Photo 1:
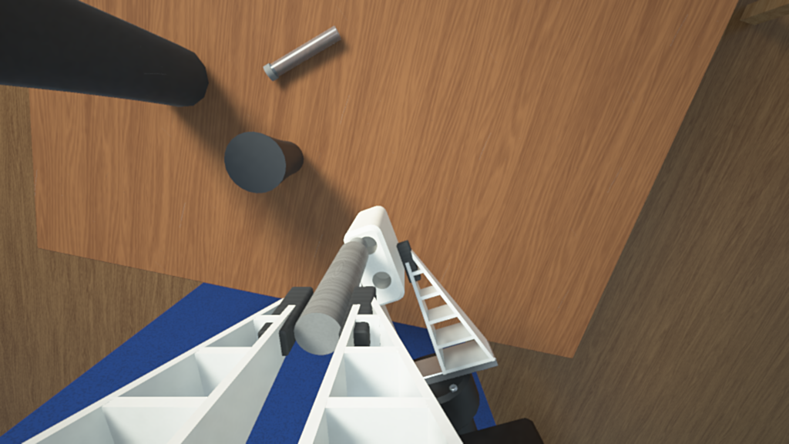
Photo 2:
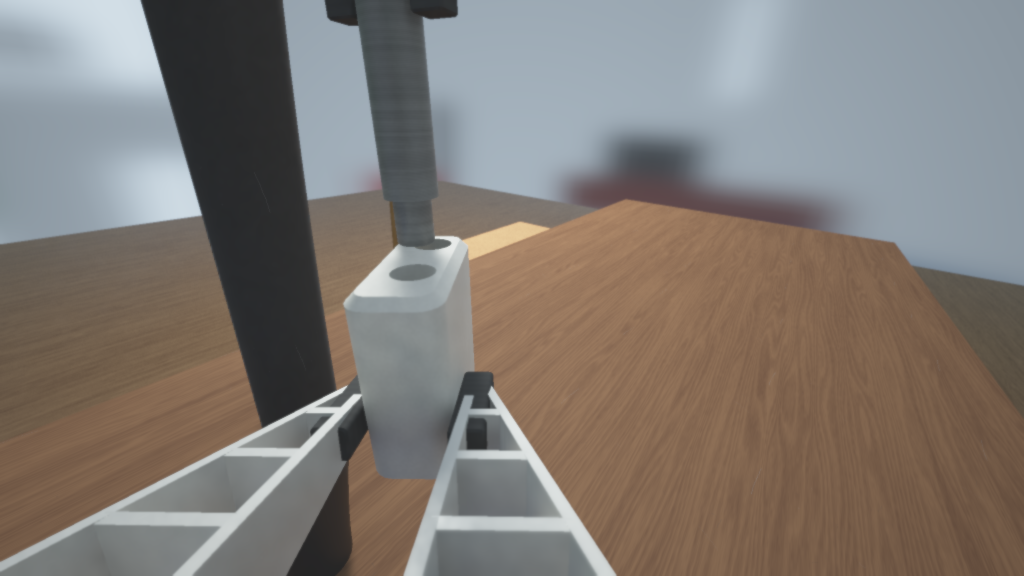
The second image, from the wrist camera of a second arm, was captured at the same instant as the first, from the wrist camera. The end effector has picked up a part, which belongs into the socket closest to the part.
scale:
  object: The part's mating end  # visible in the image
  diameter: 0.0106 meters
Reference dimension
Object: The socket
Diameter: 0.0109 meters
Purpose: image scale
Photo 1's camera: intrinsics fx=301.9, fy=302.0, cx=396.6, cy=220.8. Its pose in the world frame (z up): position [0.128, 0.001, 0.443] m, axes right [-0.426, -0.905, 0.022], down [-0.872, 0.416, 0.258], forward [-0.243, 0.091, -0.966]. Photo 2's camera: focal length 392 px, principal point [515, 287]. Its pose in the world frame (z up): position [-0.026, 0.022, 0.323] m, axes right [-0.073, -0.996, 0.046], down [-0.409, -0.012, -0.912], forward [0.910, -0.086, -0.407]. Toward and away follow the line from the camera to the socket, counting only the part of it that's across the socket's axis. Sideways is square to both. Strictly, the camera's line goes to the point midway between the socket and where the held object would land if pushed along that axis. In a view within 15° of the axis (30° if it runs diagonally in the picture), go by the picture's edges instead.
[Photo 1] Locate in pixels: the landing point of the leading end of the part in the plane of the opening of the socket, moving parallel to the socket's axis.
[358, 245]
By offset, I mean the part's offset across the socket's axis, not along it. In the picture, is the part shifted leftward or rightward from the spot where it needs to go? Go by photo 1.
It's shifted leftward.
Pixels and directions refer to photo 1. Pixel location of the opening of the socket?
[367, 245]
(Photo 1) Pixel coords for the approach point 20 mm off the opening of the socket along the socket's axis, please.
[362, 260]
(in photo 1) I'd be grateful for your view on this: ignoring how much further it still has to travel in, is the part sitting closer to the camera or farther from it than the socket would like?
farther
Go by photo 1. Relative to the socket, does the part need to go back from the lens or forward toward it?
Forward toward the lens, 2.1 mm.
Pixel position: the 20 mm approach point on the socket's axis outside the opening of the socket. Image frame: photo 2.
[426, 172]
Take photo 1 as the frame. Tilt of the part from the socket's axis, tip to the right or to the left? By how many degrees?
0°
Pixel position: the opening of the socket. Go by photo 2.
[432, 244]
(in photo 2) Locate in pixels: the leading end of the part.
[416, 241]
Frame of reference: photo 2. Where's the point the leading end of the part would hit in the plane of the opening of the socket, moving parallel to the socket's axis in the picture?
[416, 242]
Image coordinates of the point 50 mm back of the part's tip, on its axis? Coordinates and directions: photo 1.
[337, 291]
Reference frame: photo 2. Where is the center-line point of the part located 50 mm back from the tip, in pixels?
[393, 41]
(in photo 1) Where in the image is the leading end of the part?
[358, 246]
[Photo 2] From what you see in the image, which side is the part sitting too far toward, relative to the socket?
The left
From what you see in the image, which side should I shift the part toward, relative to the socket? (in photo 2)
The right
